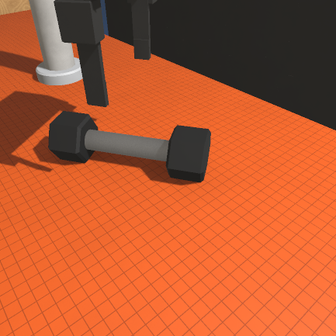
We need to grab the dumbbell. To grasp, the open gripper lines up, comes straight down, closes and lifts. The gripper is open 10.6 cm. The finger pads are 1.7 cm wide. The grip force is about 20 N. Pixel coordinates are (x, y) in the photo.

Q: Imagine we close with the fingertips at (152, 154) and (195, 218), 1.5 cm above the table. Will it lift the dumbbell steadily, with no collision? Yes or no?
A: No
